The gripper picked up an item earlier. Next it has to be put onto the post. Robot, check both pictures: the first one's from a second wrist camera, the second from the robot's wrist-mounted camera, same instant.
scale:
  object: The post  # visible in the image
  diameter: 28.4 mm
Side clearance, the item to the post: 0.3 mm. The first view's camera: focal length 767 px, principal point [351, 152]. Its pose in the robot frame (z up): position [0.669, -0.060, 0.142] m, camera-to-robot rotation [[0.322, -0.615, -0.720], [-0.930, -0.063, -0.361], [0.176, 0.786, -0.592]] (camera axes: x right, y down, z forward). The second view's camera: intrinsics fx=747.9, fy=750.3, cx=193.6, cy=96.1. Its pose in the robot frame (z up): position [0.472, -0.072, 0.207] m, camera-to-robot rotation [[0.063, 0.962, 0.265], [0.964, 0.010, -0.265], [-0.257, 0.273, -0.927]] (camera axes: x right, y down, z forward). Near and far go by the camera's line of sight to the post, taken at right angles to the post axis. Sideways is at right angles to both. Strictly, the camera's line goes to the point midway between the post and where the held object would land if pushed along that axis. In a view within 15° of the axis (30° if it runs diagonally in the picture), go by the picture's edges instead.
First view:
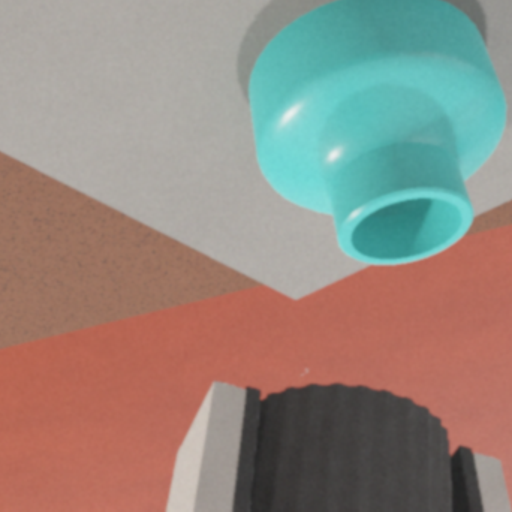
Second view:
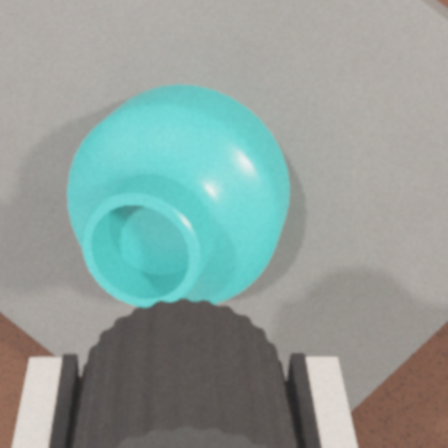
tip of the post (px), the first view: [406, 230]
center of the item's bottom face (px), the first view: [344, 437]
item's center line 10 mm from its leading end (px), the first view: [339, 500]
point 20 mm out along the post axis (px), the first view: [429, 319]
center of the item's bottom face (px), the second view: [183, 384]
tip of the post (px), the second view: [139, 252]
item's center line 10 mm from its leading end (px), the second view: [183, 429]
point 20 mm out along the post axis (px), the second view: [106, 299]
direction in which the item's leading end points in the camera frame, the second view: [-0.03, -0.34, 0.94]
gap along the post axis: 41.0 mm
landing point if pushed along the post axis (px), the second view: [234, 265]
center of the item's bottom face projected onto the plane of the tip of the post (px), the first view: [307, 223]
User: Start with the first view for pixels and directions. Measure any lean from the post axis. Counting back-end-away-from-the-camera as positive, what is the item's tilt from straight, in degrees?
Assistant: -11 degrees
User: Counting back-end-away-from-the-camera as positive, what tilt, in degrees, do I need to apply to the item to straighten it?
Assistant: 11 degrees
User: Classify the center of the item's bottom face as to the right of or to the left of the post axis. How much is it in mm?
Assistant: 18.9 mm left
